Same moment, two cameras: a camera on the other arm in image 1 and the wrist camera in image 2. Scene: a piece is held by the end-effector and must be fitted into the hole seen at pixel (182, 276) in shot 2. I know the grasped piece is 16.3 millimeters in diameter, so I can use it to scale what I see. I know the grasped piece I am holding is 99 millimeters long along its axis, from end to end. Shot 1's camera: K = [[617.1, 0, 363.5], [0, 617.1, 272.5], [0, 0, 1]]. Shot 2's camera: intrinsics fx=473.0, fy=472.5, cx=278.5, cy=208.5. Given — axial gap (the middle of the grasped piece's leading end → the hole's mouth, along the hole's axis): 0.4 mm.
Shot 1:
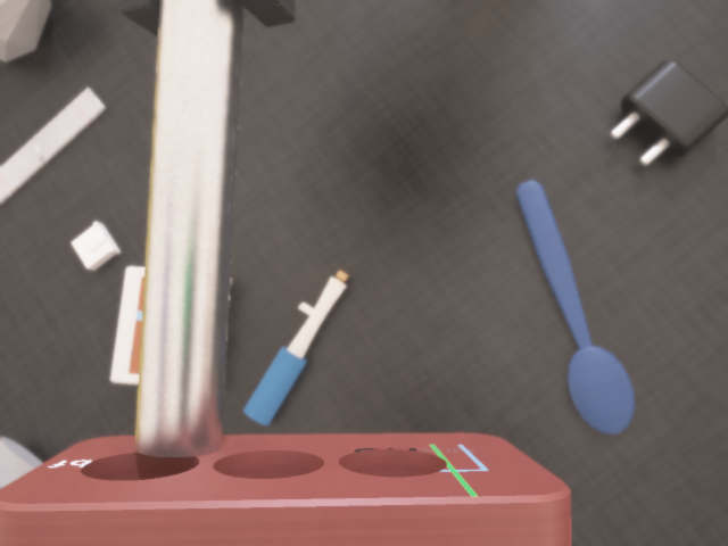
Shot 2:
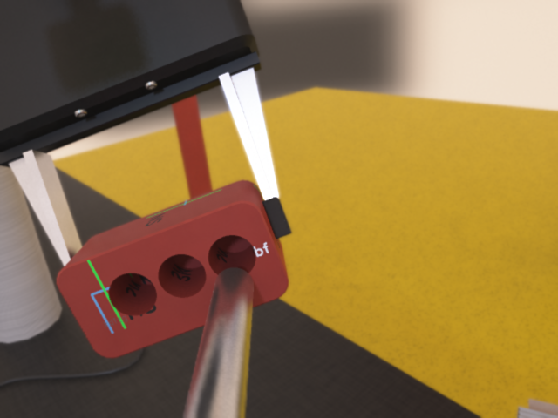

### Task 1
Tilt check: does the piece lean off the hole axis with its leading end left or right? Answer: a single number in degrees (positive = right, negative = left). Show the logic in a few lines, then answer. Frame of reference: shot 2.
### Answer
Leading end at (234, 285)
50 mm back along its center line: (223, 355)
If it were straight, that would be at (229, 355)
The difference has a component of 5.7 px left
At about 3.17 px/mm, that's 5.7 / 3.17 = 1.8 mm
Its tail end leans asin(1.8 / 50) = 2° that way, so its leading end points right
Answer: 2
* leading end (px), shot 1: (179, 446)
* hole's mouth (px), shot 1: (269, 463)
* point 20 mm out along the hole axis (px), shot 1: (271, 350)
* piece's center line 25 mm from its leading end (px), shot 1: (185, 317)
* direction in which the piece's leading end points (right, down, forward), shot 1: [-0.04, 1.00, -0.04]
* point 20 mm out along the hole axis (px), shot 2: (174, 299)
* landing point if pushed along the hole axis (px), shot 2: (234, 285)
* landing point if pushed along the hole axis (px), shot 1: (178, 448)
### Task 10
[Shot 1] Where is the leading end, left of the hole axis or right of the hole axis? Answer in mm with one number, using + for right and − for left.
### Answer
-16.5
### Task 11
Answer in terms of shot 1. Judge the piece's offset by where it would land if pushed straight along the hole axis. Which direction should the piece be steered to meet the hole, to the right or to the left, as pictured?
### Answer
It should be steered to the right.
